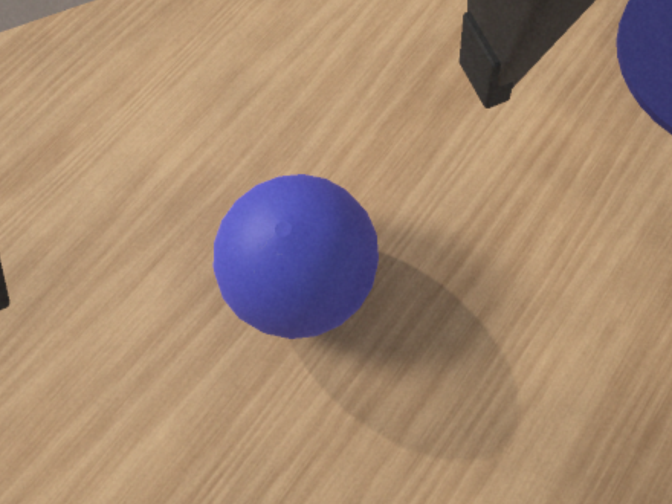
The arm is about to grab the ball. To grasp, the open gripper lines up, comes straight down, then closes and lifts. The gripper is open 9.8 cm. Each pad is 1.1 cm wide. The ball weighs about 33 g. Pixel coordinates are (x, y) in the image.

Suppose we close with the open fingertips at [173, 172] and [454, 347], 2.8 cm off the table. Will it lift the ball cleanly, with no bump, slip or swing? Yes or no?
Yes
